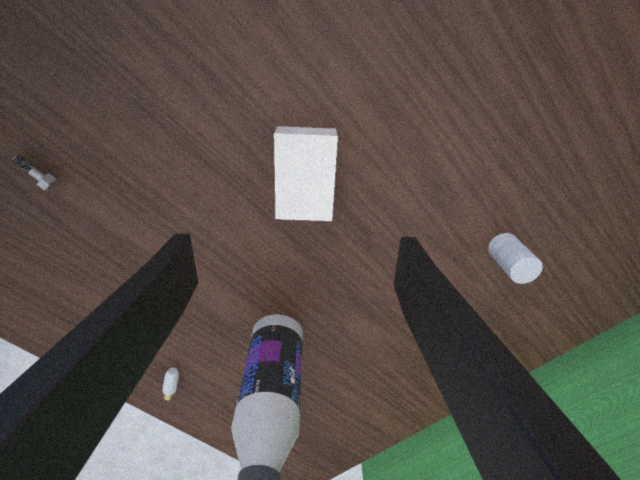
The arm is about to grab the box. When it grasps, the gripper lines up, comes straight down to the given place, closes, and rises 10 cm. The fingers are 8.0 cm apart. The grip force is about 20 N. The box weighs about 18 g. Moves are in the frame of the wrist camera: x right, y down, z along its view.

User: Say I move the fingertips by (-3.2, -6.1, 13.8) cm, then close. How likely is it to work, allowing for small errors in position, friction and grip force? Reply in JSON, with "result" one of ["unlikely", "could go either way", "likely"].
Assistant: {"result": "unlikely"}

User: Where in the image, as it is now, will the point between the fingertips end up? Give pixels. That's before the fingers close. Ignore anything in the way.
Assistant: (267, 172)

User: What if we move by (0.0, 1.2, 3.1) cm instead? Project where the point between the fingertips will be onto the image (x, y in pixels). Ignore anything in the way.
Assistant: (300, 282)

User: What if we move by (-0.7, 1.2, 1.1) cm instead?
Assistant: (280, 288)

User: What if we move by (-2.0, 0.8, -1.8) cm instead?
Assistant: (234, 286)

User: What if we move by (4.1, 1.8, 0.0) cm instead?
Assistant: (398, 306)
